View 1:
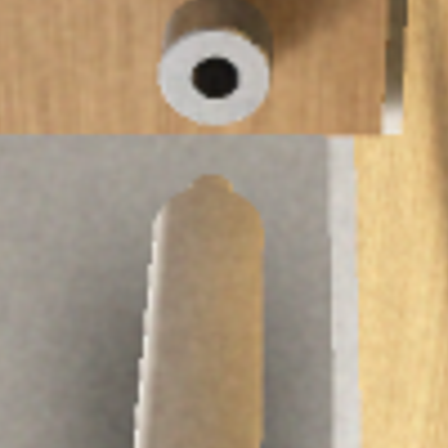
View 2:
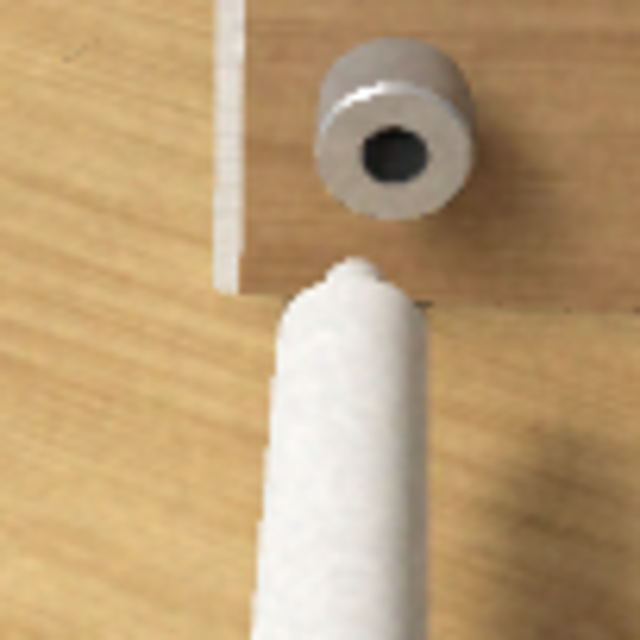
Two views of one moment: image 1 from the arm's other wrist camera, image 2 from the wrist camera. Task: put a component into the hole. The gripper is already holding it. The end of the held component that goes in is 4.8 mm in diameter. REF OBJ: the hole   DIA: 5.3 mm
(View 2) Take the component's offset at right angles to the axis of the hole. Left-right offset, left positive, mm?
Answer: 2.6 mm
